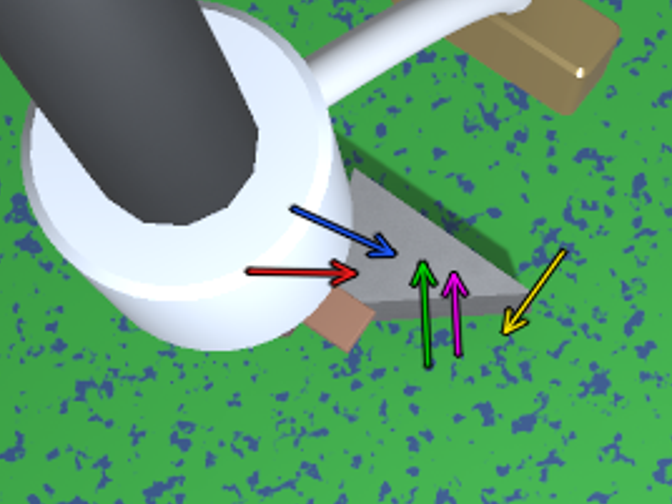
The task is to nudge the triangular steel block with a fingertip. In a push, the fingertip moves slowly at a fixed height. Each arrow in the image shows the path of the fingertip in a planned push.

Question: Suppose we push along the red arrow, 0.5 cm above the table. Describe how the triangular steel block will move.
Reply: It slides along with almost no turn.

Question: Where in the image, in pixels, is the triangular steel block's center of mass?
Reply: (402, 266)

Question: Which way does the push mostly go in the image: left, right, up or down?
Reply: right

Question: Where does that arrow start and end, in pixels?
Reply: From (248, 271) to (353, 273)
